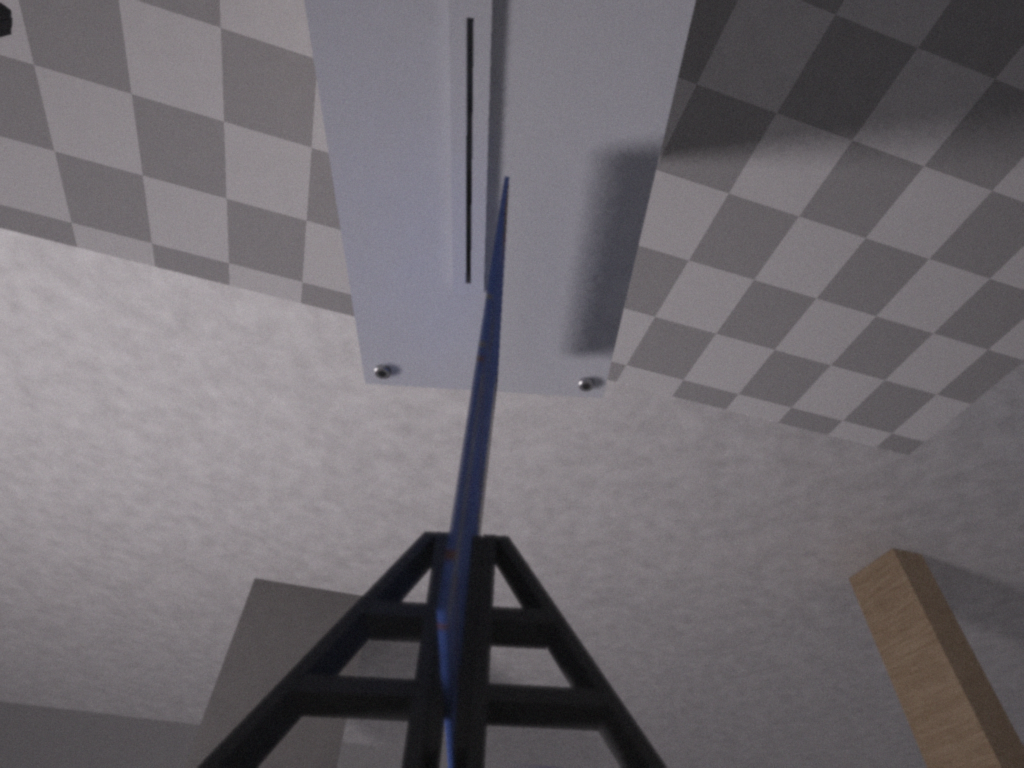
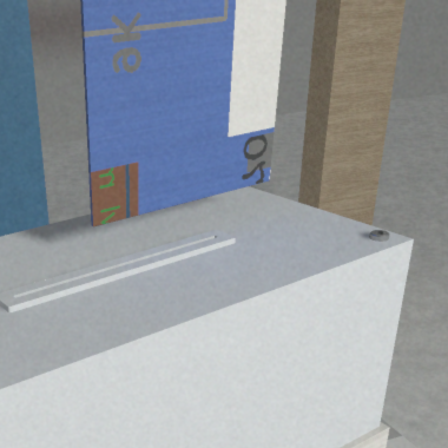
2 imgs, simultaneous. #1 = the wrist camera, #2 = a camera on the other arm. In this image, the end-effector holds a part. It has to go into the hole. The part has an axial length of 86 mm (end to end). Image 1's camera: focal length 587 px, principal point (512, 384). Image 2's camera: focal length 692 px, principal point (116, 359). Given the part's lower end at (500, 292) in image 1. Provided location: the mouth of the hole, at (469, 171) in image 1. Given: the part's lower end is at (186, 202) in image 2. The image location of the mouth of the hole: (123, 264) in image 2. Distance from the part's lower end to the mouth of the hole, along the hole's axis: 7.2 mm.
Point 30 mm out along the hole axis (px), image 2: (117, 126)
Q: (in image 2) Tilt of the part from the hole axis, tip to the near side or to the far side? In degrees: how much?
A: Far side, 1°
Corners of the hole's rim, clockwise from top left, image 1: (466, 24), (473, 25), (470, 279), (465, 279)
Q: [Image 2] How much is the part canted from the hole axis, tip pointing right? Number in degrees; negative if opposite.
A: -1
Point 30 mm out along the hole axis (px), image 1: (454, 248)
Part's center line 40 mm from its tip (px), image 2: (191, 19)
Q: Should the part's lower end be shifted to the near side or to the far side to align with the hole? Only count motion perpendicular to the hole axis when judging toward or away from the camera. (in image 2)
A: Near side
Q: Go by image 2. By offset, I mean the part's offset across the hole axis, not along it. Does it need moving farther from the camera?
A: No.
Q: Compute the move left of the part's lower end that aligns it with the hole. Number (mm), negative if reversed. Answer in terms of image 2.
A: 15.0
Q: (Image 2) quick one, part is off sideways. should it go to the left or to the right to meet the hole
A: to the left
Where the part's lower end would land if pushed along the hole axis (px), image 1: (502, 274)
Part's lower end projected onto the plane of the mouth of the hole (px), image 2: (186, 230)
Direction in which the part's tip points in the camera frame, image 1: [0.06, -0.69, 0.72]
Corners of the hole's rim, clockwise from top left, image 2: (17, 294), (211, 236), (214, 237), (20, 296)
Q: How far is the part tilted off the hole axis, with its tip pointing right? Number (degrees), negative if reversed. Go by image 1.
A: 2
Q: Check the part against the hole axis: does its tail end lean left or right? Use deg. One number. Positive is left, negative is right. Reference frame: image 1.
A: 2
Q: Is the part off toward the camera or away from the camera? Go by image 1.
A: away from the camera
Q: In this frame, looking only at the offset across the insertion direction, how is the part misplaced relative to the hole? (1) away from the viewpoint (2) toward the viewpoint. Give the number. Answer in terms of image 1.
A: 1
